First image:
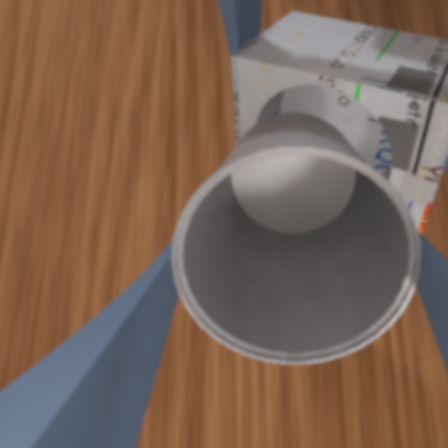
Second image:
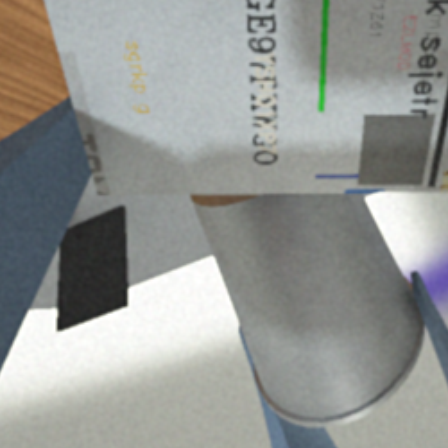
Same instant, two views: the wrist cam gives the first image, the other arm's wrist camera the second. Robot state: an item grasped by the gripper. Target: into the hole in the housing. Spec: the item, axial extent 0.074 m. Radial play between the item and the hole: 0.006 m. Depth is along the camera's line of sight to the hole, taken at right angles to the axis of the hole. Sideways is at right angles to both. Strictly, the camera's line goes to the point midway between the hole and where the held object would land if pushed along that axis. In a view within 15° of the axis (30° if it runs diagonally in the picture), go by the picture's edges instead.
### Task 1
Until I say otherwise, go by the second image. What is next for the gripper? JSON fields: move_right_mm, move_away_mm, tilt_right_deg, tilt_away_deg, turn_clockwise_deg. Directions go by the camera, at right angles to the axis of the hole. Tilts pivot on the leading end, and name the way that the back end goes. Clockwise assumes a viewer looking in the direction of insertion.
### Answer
{"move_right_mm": 3.8, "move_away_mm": 0.1, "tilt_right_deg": -21, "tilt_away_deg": 20, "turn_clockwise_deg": 0}
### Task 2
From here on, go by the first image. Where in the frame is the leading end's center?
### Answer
(293, 177)
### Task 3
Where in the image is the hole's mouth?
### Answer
(319, 154)
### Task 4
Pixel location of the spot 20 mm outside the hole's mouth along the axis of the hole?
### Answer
(302, 179)
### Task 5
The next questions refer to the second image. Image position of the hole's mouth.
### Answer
(270, 109)
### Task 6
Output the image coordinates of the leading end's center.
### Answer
(260, 158)
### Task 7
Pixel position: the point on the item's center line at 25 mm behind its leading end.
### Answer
(287, 219)
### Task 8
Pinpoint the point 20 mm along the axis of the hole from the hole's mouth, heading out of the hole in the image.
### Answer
(271, 156)
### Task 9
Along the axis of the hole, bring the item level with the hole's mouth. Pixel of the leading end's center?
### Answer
(258, 110)
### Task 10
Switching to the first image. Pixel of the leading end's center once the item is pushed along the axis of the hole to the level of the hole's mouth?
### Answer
(311, 152)
